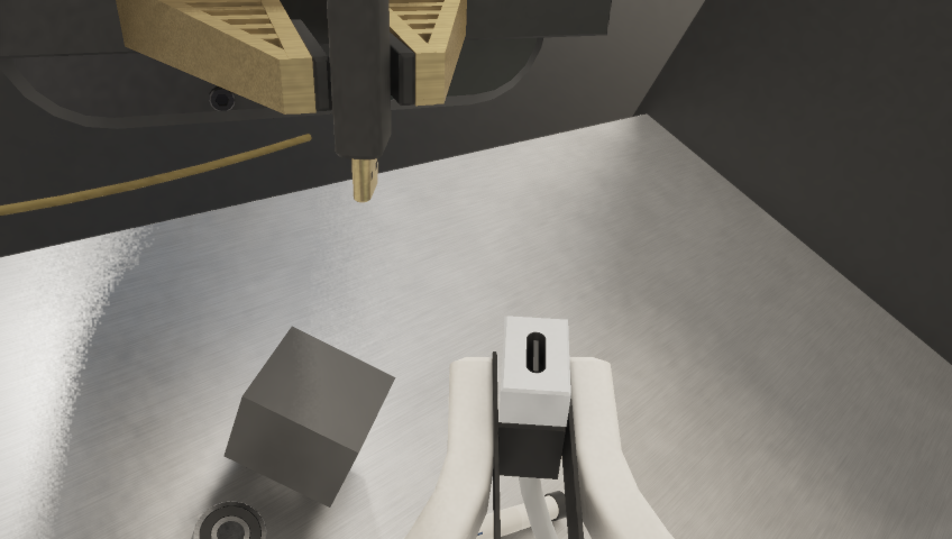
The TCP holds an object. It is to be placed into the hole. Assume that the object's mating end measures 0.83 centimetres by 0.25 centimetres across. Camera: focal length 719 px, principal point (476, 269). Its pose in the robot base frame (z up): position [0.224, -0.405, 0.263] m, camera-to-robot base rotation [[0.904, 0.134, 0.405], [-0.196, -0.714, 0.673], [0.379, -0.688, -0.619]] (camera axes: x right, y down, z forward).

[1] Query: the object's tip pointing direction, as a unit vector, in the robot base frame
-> [0.28, -0.27, -0.92]
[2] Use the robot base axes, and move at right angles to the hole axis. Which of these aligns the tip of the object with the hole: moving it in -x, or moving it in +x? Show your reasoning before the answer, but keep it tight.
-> Move right ≈ 25.8 mm, along [0.91, -0.17, 0.36]
Move away from the camera ≈ -8.0 mm, along [0.20, 0.98, -0.03]
x: 25.8 × 0.91 + -8.0 × 0.2 = 21.9 mm
Answer: +x
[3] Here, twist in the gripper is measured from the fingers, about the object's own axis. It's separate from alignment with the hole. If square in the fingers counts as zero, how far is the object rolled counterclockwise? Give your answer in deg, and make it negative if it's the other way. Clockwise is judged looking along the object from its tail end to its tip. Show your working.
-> Across its tip, its midline runs from (357, 190) to (374, 191)
Square in the fingers, that would run from (357, 192) to (374, 190)
So it's rolled about 23° clockwise
Answer: -23
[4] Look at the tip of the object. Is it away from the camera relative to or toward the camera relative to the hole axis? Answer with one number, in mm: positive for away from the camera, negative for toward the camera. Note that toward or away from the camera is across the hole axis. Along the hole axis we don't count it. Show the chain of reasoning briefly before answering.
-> Tip at (366, 191), hole at (536, 352)
Gap along the axis ≈ 25.7 mm
Pushed straight in, it lands at (378, 317)
Its miss has a component of 35.2 px away from the camera
Scale that way ≈ 4.37 px/mm
Offset = 35.2 / 4.37 = 8.1 mm
Answer: 8.1
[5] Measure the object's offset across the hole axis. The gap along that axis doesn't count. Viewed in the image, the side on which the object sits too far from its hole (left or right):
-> Left
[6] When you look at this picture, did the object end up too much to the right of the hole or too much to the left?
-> left
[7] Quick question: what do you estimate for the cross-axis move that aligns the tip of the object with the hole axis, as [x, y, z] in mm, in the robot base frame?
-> [22.0, -12.4, 9.7]
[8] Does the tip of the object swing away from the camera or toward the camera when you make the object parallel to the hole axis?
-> away
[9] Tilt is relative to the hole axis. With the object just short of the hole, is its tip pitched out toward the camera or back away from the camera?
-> Out toward the camera
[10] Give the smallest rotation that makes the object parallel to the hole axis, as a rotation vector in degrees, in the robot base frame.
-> [9, -4, 4]
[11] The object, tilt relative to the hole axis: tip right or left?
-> left
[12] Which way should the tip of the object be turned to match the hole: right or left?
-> Right
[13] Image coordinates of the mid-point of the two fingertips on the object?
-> (366, 82)
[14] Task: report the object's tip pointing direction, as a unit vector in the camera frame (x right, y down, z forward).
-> [-0.04, 0.87, 0.50]
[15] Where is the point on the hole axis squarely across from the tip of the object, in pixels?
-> (549, 224)
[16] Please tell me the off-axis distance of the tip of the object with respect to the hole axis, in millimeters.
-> 27.1 mm
